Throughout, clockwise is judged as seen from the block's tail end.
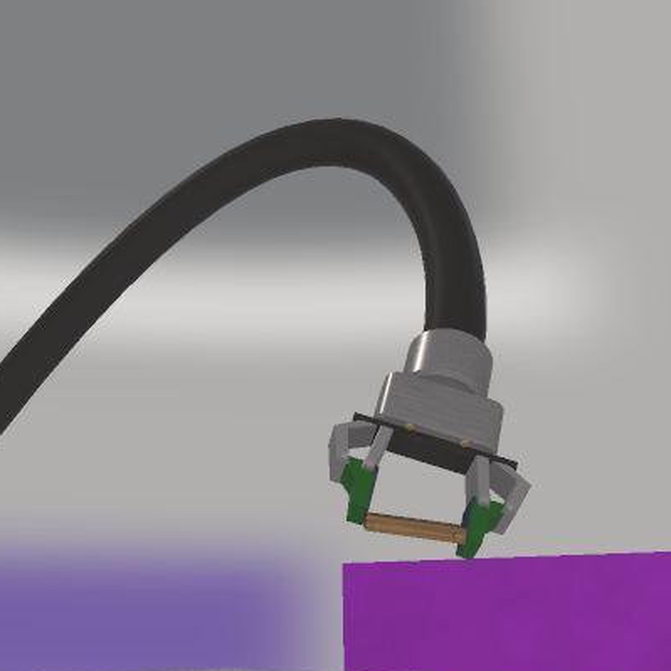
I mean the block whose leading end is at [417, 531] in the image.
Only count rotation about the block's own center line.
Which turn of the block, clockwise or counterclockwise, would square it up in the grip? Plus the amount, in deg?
10° counterclockwise
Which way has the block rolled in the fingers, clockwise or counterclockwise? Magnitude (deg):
10° clockwise
